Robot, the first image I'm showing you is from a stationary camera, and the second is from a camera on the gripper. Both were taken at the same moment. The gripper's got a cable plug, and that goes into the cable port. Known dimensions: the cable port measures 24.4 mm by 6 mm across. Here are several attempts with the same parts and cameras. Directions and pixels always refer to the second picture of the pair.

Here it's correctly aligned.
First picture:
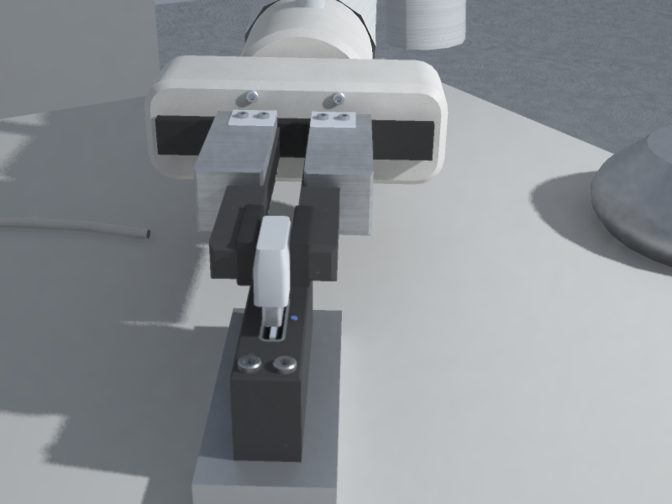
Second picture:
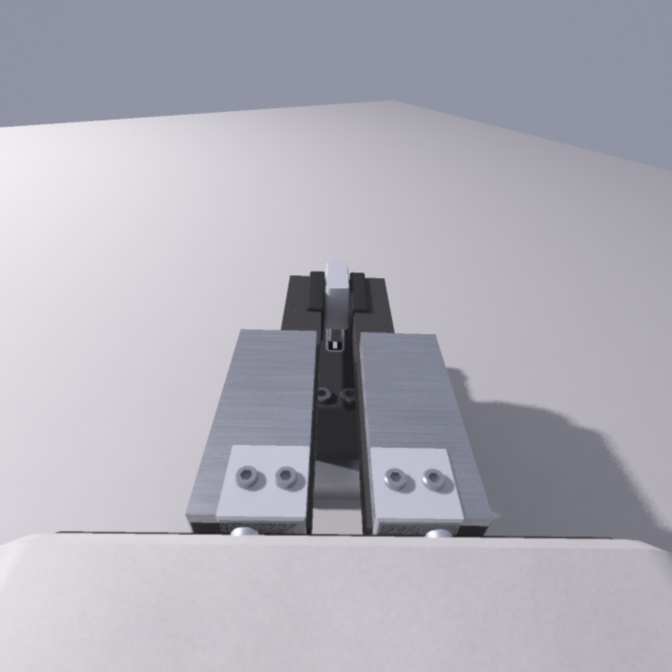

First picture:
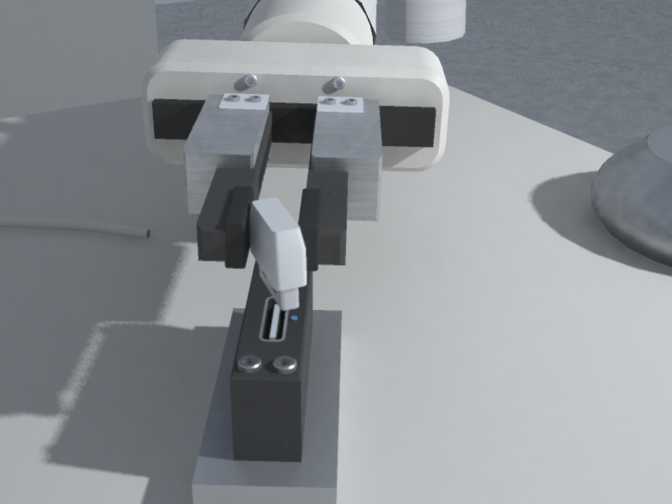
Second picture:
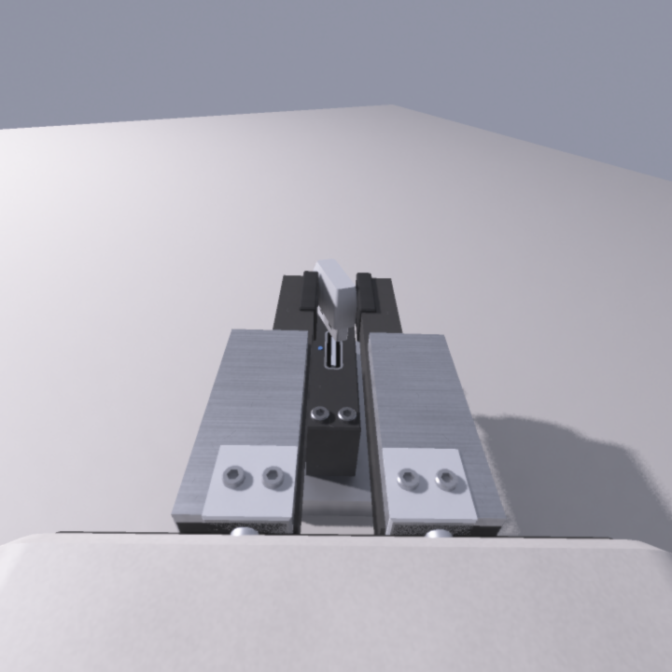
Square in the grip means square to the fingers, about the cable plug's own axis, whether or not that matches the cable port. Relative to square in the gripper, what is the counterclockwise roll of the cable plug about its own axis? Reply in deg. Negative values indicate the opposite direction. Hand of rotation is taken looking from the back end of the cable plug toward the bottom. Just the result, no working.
21

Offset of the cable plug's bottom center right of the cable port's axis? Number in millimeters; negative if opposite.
-2

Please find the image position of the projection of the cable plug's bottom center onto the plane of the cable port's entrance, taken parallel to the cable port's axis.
(330, 344)

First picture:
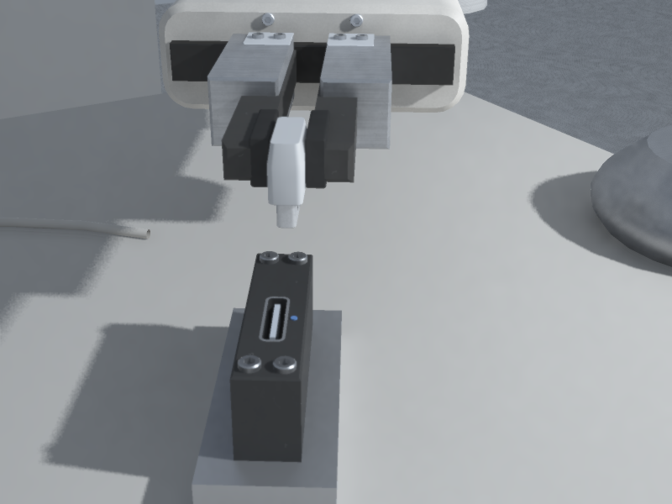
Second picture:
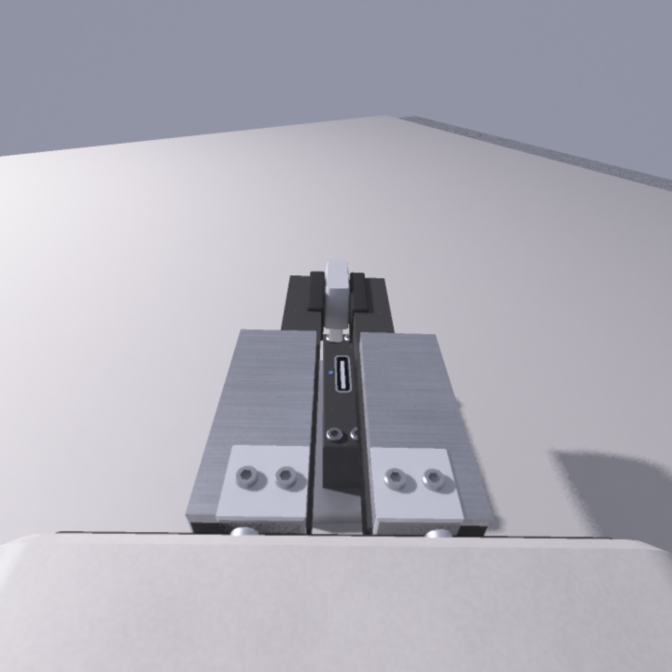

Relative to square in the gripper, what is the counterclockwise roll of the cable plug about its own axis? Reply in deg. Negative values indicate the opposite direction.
0

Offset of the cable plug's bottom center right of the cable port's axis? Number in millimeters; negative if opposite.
-4

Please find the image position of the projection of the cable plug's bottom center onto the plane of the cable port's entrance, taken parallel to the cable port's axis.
(333, 381)
